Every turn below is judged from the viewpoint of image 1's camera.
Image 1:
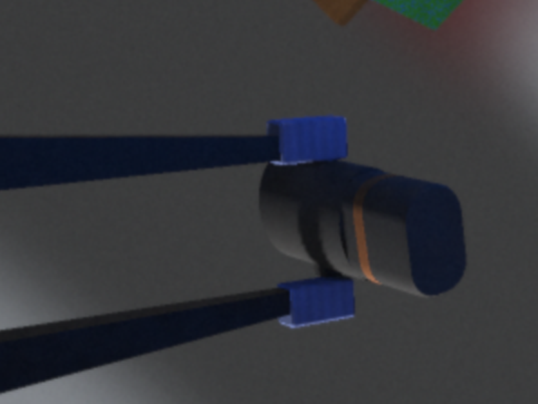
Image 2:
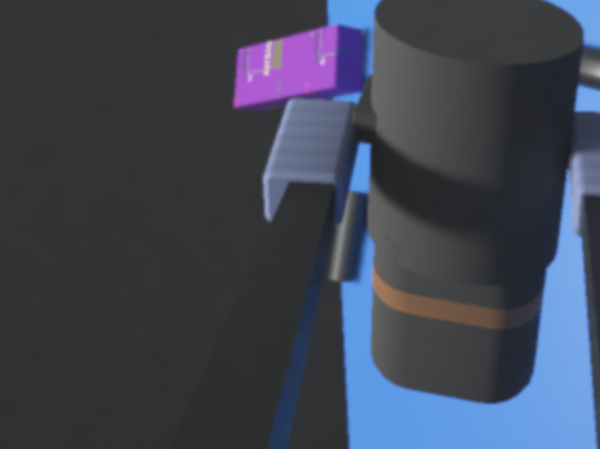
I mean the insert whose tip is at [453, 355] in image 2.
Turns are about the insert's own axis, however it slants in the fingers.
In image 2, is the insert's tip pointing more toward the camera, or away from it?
Away

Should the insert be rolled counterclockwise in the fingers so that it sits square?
No

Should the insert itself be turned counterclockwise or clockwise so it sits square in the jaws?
Clockwise

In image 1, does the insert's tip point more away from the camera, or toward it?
Toward
